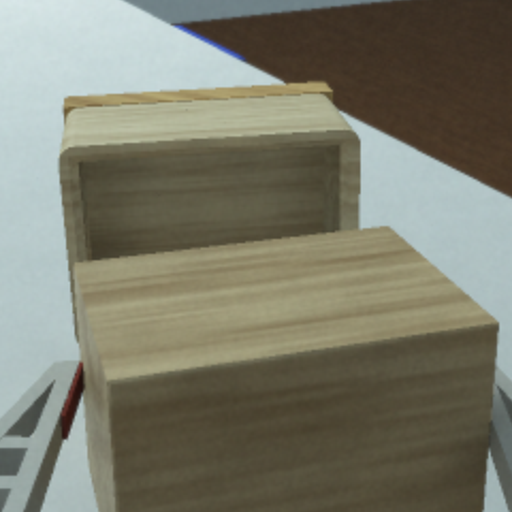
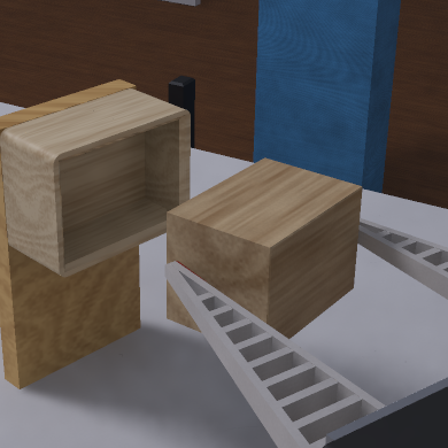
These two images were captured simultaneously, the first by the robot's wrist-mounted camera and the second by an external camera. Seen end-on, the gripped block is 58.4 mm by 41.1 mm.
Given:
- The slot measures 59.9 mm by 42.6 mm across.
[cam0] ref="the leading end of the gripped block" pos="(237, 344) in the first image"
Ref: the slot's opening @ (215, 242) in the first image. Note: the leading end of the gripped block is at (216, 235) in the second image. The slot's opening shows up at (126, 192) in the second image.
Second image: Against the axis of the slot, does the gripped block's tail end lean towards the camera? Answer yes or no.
no
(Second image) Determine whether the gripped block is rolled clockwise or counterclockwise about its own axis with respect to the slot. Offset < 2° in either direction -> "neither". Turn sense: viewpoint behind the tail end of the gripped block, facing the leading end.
neither
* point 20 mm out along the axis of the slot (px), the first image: (224, 279)
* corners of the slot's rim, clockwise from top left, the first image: (77, 164), (342, 147), (341, 314), (93, 334)
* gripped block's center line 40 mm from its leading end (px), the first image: (308, 468)
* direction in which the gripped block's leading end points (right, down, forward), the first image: [-0.26, -0.32, 0.91]
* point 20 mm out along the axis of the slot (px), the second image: (162, 209)
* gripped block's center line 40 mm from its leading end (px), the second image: (311, 268)
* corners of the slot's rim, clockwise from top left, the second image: (62, 164), (182, 120), (182, 216), (68, 266)
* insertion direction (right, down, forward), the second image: [-0.71, -0.34, 0.62]
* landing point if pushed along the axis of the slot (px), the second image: (125, 191)
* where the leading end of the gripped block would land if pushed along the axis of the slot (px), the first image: (213, 241)
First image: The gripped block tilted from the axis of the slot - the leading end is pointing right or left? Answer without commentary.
left
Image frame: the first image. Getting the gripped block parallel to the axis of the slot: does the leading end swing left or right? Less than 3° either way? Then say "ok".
right
